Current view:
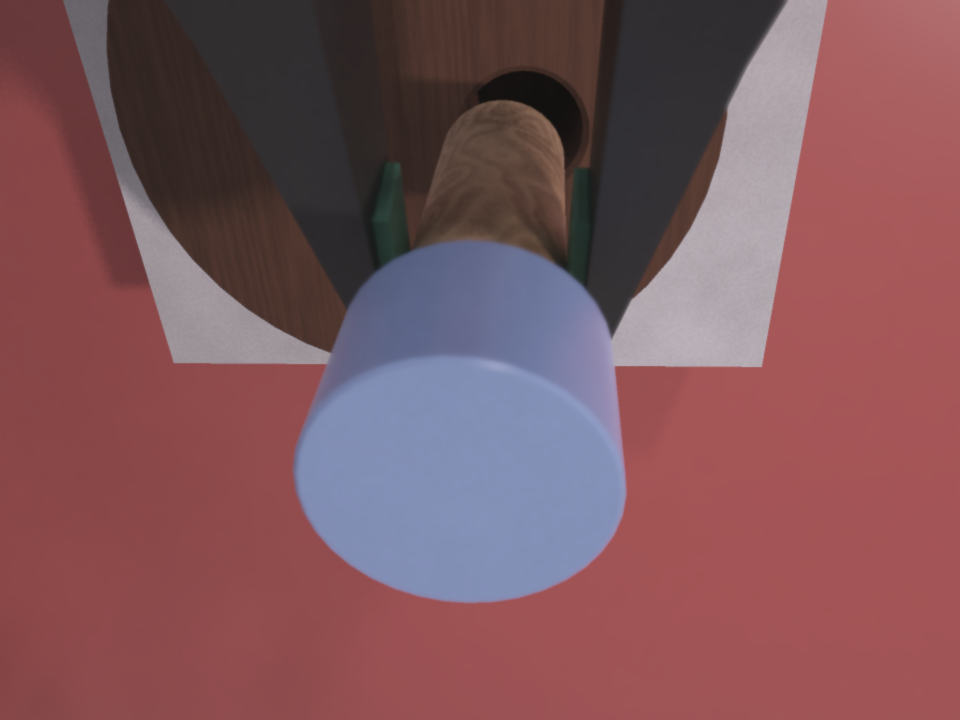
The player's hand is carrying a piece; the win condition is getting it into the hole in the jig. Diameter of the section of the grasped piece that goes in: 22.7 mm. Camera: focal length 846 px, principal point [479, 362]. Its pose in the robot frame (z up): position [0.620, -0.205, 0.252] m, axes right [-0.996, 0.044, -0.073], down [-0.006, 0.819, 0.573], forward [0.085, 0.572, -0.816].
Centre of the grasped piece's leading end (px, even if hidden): [503, 157]
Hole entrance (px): [522, 133]
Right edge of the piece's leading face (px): [552, 162]
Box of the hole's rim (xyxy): [463, 73, 582, 188]
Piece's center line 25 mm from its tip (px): [495, 214]
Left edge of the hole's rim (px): [463, 126]
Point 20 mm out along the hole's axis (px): [519, 173]
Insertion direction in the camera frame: [0.07, -0.57, 0.82]
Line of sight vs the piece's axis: 22°
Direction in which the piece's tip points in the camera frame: [0.07, -0.57, 0.82]
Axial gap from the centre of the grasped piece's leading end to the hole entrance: 7.1 mm
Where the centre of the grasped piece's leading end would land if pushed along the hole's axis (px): [504, 143]
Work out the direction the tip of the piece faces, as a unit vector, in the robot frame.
[0.00, 0.00, -1.00]
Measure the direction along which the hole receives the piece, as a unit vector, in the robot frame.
[0.00, 0.00, -1.00]
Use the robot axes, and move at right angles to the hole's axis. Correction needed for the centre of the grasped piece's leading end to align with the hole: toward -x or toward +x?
-x
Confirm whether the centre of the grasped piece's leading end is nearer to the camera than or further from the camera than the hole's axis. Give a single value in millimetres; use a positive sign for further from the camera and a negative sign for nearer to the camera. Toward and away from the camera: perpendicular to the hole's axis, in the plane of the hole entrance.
2.4
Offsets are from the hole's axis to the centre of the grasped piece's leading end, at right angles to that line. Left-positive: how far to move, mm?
-3.2 mm
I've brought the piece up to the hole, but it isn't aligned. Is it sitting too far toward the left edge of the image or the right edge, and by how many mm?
The left edge, 3.2 mm
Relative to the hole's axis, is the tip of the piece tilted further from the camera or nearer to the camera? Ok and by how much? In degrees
0°
